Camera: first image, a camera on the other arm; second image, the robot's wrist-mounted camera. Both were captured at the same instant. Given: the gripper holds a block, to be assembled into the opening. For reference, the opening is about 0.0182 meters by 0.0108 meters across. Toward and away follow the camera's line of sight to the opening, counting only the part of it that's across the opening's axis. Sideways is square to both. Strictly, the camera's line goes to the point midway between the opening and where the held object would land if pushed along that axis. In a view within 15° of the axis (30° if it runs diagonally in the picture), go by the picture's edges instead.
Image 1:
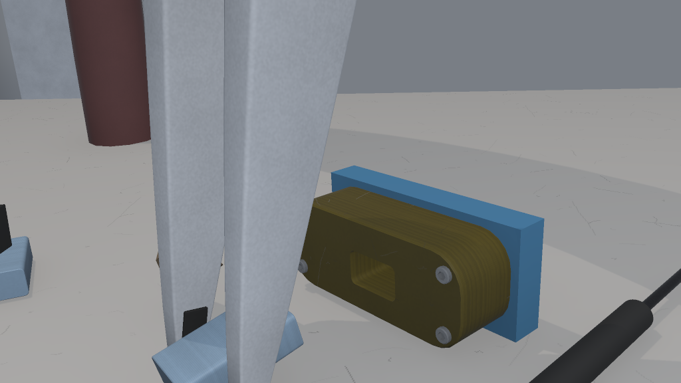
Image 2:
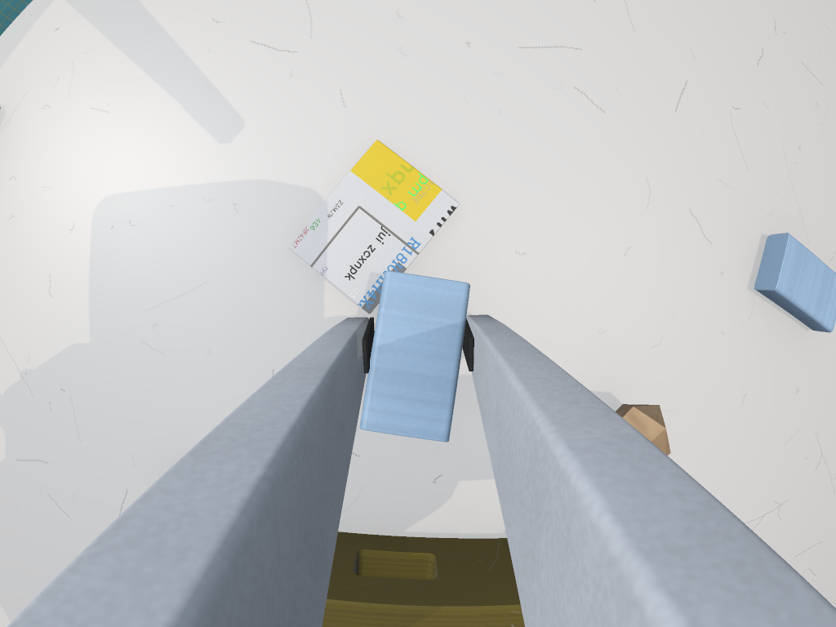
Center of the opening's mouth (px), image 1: (371, 275)
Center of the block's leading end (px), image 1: (281, 316)
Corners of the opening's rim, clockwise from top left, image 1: (349, 249), (394, 268), (395, 303), (351, 282)
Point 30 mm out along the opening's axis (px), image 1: (286, 314)
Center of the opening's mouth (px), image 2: (395, 564)
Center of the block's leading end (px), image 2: (404, 434)
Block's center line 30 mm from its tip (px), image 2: (425, 288)
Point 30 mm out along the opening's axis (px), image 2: (402, 441)
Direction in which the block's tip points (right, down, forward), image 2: [-0.15, 0.97, -0.18]
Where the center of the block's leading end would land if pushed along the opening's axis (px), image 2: (396, 564)
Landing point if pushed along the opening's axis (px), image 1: (371, 275)
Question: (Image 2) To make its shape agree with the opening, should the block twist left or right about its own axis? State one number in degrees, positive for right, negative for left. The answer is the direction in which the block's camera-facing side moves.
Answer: +1
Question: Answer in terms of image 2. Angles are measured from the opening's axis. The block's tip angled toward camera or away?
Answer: toward
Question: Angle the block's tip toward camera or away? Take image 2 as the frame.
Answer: away
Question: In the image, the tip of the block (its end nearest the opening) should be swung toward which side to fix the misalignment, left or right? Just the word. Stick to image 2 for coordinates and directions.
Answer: right
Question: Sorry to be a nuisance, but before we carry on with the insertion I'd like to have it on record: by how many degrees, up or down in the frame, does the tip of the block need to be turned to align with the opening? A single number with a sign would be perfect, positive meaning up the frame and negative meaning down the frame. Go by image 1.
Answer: -8°
